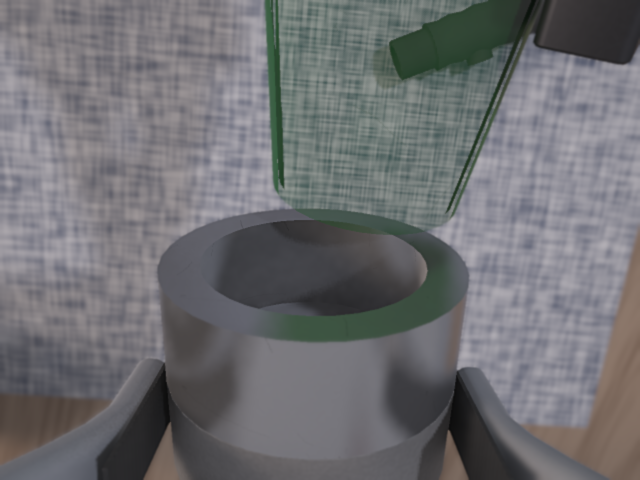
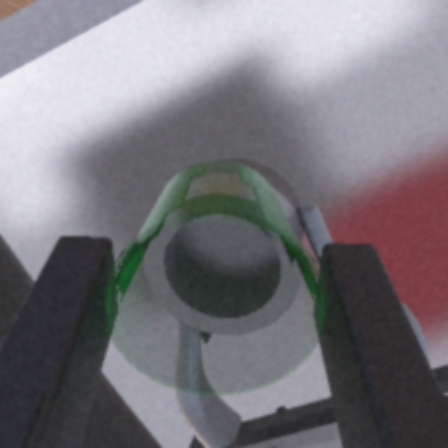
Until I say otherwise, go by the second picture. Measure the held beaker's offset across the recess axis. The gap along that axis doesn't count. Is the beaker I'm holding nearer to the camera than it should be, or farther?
It's nearer than it should be.
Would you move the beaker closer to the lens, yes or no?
No
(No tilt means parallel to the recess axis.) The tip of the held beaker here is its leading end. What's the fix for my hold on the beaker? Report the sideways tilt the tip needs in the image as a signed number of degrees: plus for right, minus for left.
9°
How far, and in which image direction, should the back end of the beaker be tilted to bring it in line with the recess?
9° to the left
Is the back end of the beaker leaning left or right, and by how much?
Right, 9°
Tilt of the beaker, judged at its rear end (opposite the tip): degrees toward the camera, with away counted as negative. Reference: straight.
-2°
